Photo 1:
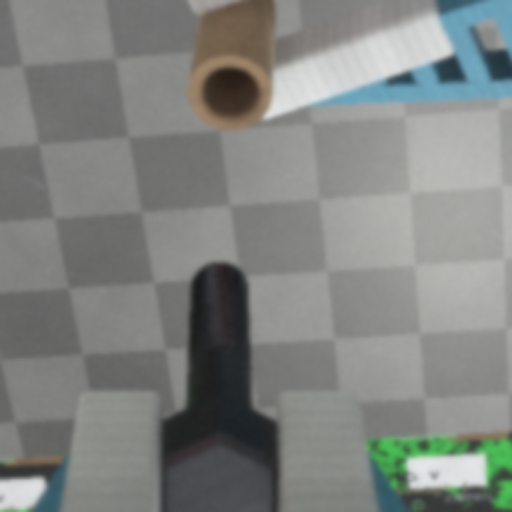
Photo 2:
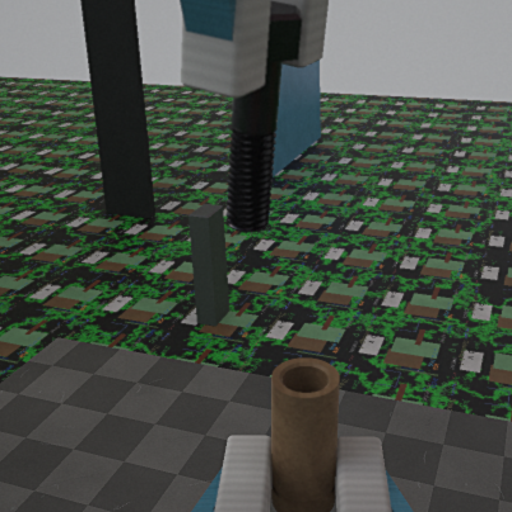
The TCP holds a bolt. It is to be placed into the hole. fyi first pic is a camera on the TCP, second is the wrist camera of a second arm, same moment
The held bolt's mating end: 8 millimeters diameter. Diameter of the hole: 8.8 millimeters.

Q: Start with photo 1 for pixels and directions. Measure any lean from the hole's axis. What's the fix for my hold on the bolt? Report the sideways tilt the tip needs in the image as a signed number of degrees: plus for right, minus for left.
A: 3°
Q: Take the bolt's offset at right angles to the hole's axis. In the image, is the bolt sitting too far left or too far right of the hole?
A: Right
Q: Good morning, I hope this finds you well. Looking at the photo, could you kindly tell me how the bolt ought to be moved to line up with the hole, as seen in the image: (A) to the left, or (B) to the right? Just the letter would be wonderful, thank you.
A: A
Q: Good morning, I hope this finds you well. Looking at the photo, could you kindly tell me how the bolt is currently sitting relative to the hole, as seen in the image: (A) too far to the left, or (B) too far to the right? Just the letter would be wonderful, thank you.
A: B
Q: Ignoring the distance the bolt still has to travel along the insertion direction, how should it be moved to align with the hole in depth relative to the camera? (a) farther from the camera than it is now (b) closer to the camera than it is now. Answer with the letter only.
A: b
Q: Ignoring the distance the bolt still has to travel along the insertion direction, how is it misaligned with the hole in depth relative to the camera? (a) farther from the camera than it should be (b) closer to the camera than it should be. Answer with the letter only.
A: a
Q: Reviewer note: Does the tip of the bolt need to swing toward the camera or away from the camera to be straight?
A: The tip needs to swing 7° toward the camera.
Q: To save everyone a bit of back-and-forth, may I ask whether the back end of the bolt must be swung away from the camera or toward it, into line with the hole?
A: Away
